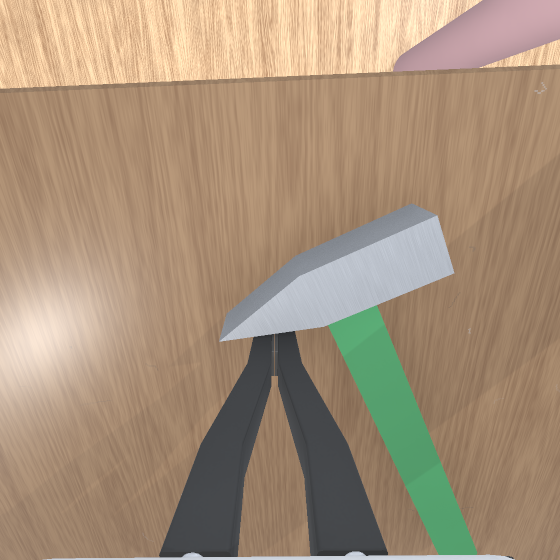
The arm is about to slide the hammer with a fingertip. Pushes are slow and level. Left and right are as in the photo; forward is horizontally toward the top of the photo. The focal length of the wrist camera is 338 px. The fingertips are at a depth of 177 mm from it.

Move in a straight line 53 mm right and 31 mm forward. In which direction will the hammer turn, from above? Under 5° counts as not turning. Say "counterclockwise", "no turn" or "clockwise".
no turn

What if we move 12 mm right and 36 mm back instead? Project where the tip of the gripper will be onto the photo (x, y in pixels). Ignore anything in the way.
(295, 392)
